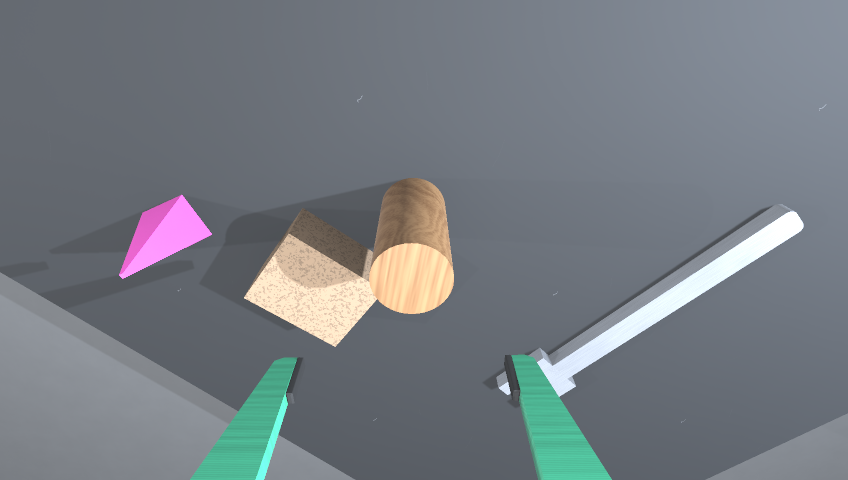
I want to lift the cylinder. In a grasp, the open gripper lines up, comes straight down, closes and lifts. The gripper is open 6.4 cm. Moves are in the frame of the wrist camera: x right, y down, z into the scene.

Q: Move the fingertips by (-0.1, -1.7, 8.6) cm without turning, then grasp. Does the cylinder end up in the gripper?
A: No.

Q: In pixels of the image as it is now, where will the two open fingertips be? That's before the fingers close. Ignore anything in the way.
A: (348, 283) and (472, 281)

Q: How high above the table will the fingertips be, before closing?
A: 5.2 cm
